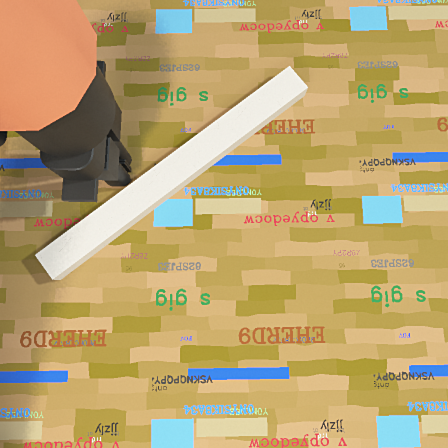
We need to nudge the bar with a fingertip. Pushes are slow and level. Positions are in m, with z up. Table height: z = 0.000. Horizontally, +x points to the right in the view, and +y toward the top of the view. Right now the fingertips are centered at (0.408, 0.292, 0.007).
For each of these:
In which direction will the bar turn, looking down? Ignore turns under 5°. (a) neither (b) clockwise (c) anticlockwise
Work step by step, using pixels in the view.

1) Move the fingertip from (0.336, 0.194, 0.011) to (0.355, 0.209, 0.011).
Center of mass: (176, 171)
Path: (28, 280) to (52, 263)
The line of the push goes through the center of mass.
That leaves almost no lever to turn it.
Answer: a
